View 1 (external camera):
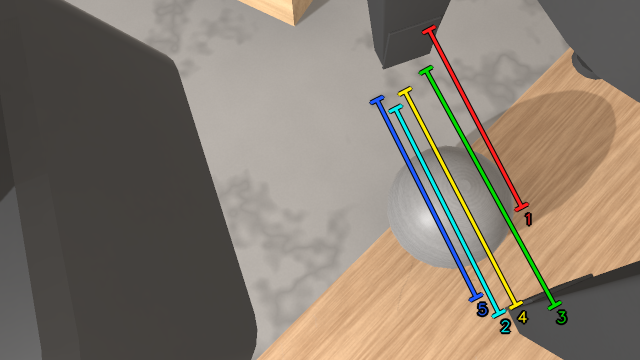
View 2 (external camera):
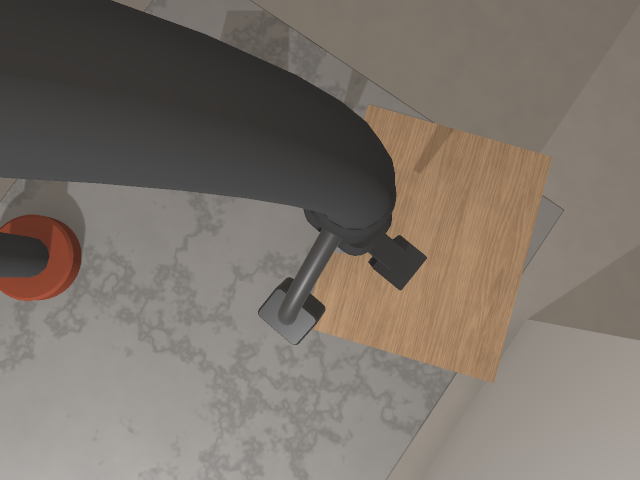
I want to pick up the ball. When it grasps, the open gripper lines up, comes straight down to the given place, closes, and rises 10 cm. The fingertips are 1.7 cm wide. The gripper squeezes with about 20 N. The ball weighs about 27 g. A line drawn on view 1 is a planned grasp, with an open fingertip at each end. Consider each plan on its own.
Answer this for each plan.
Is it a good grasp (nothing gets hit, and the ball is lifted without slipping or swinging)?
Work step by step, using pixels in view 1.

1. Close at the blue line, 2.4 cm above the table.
Open fingertips: (376, 99) and (476, 297)
Way in: clear.
The fingers overlap it by 1.9 cm from their tips.
Width at the pads: 4.3 cm
Once gripped, the pads press on it about 10° from head-on.
Weight: about 27 g
Center of mass: (448, 206), 0.7 cm horizontally from the middle of where it's gripped
The pads can hold that.
Answer: Yes.

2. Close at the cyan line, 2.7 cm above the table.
Open fingertips: (395, 108) and (498, 313)
Way in: clear.
The fingers overlap it by 1.7 cm from their tips.
Width at the pads: 4.1 cm
Once gripped, the pads press on it about 10° from head-on.
Weight: about 27 g
Center of mass: (448, 206), 0.3 cm horizontally from the middle of where it's gripped
The pads can hold that.
Answer: Yes.
